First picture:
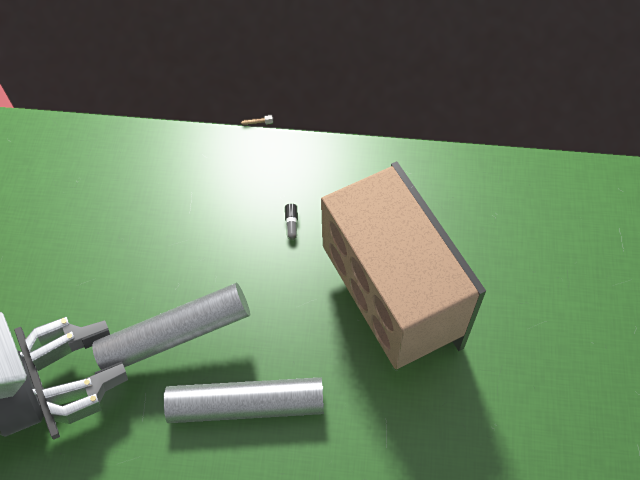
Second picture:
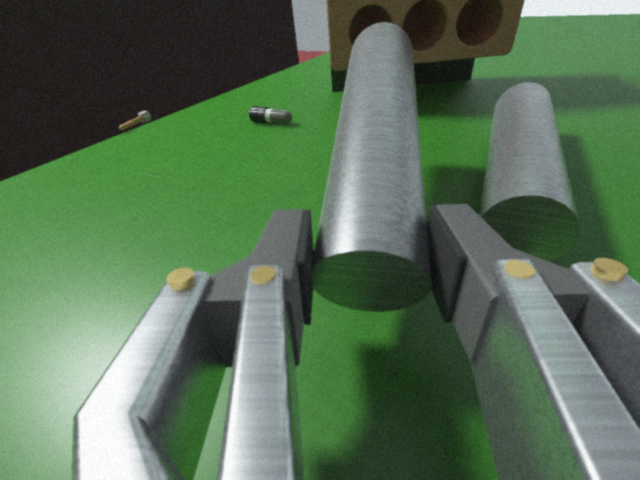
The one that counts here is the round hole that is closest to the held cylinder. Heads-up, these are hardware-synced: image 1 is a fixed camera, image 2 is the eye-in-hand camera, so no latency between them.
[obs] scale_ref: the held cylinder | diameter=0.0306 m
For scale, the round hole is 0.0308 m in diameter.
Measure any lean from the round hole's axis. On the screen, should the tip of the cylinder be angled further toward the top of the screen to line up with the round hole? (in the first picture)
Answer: Yes
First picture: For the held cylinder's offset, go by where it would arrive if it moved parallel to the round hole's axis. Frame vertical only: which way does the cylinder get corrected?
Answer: Toward the bottom
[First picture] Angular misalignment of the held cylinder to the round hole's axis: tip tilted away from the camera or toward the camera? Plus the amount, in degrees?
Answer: Toward, 14.1°
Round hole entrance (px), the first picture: (337,260)
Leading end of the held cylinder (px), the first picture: (243,299)
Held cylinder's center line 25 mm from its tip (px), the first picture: (215,310)
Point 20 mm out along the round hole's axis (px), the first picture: (316,269)
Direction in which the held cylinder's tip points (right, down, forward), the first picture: [0.92, -0.38, -0.04]
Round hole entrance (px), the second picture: (370,31)
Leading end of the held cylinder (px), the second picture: (381,57)
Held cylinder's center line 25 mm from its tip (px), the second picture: (379,81)
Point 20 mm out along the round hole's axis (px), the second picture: (373,36)
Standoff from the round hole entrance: 87.9 mm
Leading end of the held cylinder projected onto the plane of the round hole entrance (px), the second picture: (364,32)
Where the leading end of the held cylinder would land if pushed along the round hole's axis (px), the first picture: (335,256)
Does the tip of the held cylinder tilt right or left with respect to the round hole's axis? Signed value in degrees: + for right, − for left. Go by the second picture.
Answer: 7.2
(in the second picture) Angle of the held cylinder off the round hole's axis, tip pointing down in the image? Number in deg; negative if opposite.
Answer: -12.3
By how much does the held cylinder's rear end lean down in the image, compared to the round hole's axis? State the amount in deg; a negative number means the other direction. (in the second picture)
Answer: 12.3
